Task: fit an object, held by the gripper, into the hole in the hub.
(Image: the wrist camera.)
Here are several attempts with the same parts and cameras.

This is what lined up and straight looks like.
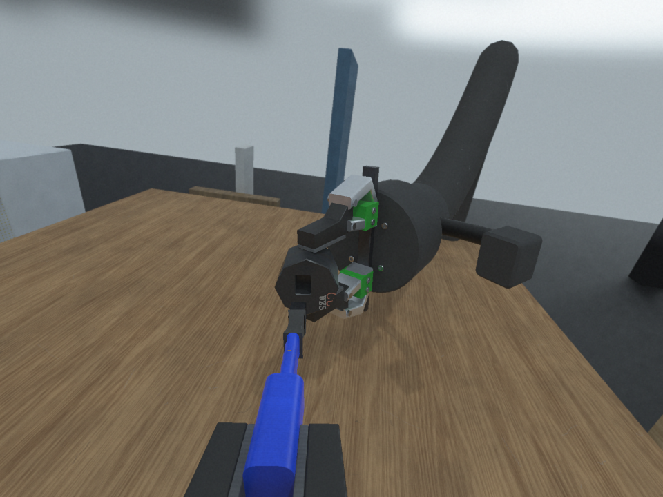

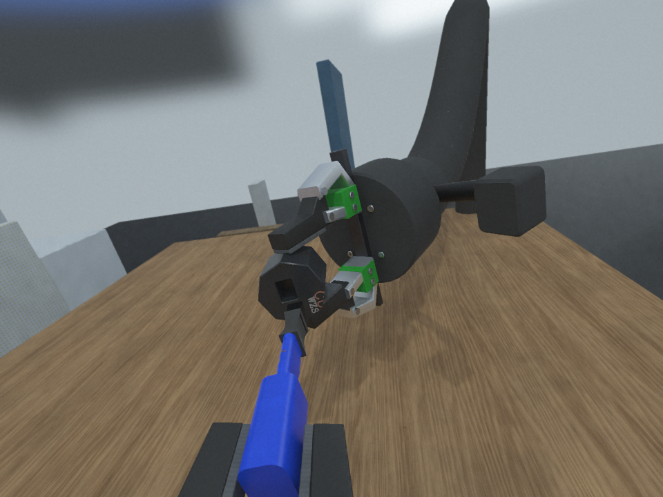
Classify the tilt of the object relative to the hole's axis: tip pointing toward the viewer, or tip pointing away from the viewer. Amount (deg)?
2° toward
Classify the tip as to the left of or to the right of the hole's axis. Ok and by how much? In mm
8.0 mm right
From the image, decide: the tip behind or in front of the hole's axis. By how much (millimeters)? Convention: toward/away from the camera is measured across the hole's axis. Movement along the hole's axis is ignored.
3.2 mm behind
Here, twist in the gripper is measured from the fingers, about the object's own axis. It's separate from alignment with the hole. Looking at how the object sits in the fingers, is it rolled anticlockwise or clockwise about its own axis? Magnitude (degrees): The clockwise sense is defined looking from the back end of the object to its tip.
17° anticlockwise
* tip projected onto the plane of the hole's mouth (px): [300, 300]
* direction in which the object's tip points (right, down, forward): [-0.01, -0.39, 0.92]
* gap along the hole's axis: 10.6 mm

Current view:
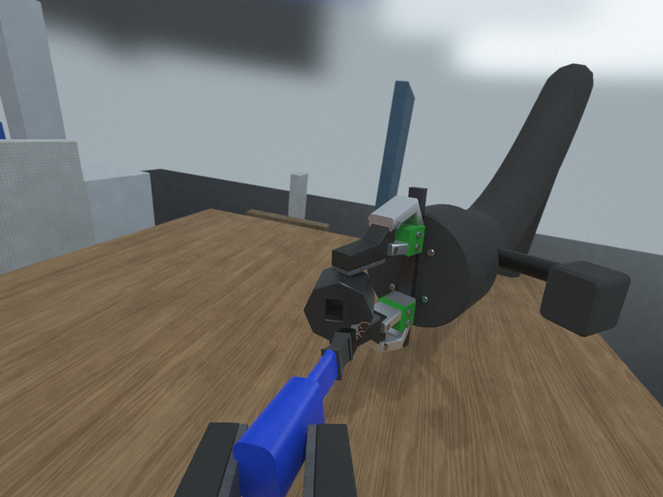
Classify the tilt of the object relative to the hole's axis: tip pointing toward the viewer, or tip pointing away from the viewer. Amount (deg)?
4° away
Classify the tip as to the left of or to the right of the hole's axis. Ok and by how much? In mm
10.6 mm right
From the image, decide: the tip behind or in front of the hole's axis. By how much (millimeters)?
6.5 mm behind
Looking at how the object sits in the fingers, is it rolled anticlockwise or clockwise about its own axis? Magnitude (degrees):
7° anticlockwise
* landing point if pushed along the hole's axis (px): [351, 326]
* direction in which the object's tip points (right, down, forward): [0.35, -0.18, 0.92]
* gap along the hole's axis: 9.8 mm

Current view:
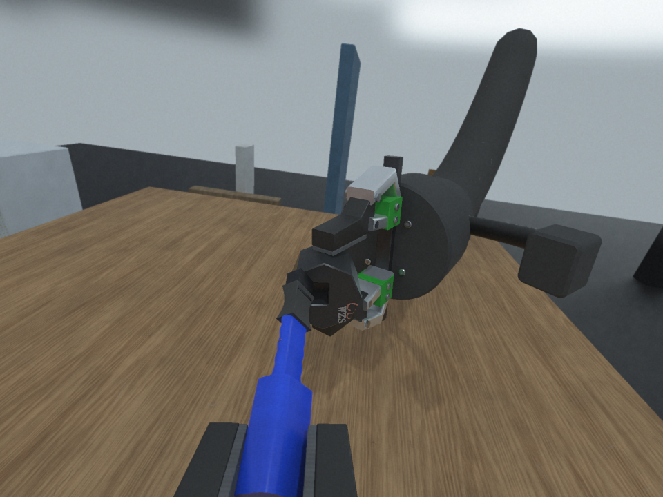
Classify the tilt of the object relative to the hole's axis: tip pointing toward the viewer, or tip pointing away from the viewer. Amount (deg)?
19° toward
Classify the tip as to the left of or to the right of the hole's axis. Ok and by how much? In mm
9.4 mm left
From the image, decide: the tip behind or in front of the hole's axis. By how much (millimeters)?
9.8 mm in front
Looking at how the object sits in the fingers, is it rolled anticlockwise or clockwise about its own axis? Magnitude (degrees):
31° anticlockwise
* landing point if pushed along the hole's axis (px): [301, 273]
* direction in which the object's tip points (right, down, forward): [0.03, -0.66, 0.75]
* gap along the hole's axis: 3.4 mm

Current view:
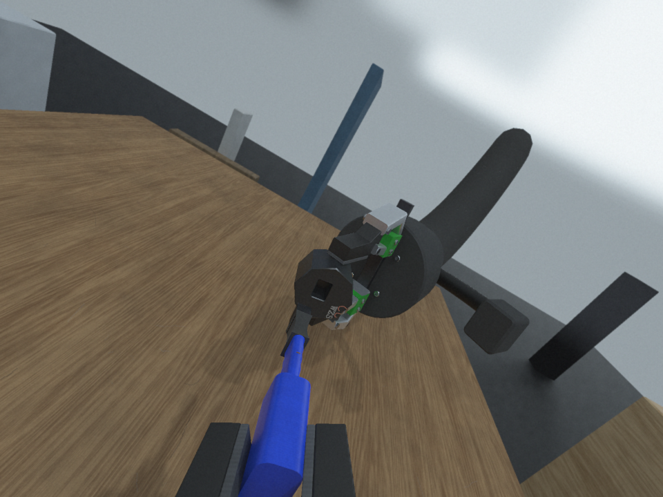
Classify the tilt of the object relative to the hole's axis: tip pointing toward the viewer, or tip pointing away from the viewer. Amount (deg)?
1° away
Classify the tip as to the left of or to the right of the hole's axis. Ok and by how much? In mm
9.8 mm left
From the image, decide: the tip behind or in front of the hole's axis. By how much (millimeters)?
2.4 mm in front
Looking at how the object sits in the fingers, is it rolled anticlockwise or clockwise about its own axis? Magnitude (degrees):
24° clockwise
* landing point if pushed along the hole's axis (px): [304, 285]
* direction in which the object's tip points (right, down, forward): [0.01, -0.37, 0.93]
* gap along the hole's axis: 27.1 mm

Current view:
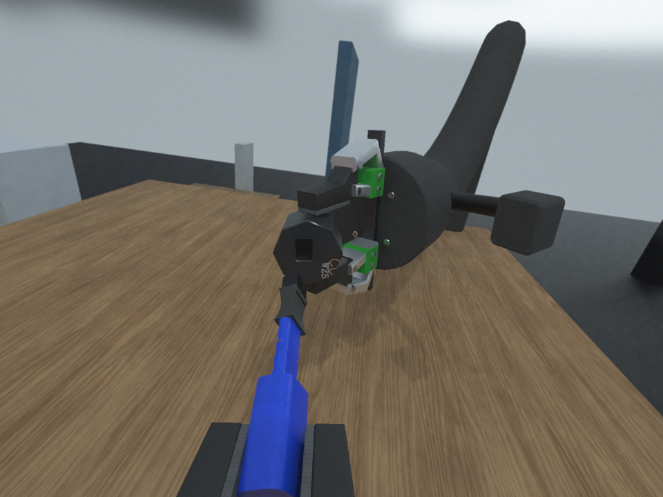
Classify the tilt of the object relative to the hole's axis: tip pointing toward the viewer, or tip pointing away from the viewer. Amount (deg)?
16° toward
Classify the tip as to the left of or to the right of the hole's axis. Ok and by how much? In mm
1.0 mm left
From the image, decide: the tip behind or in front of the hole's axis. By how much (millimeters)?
6.5 mm behind
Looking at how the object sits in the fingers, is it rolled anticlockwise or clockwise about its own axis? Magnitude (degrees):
21° anticlockwise
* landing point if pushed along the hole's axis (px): [299, 261]
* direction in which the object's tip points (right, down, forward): [-0.01, -0.63, 0.78]
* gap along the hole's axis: 21.8 mm

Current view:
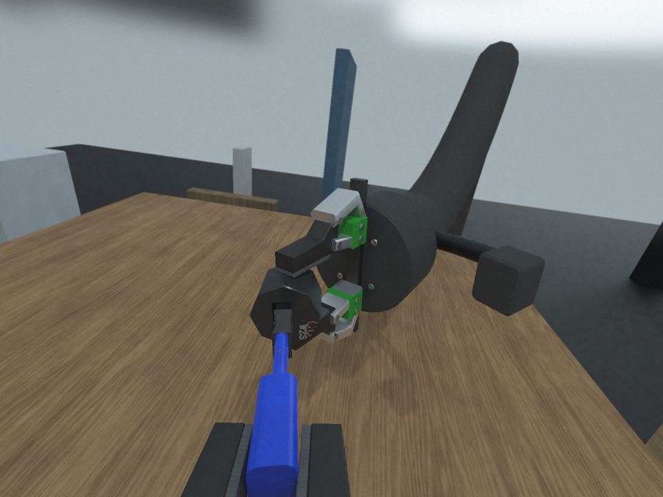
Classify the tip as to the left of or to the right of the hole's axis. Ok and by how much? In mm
1.3 mm right
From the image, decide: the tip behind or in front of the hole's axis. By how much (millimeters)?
5.9 mm in front
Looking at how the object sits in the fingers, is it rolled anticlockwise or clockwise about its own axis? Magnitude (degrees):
0°
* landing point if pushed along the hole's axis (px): [285, 304]
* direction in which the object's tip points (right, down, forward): [-0.10, -0.39, 0.92]
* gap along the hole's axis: 5.7 mm

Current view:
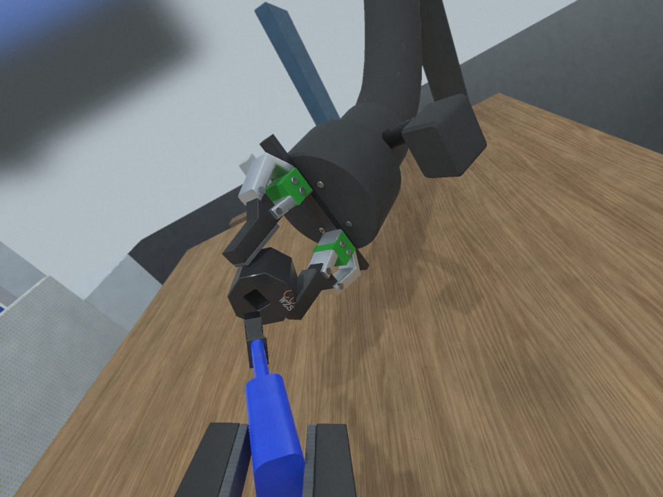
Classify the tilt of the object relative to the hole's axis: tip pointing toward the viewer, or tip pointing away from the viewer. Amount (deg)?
13° away
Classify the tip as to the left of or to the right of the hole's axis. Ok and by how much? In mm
0.1 mm right
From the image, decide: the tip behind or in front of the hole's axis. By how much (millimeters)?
1.6 mm in front
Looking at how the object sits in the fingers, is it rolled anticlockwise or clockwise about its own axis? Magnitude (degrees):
2° anticlockwise
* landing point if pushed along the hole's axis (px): [257, 298]
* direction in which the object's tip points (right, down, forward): [-0.32, -0.31, 0.89]
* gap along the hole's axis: 17.5 mm
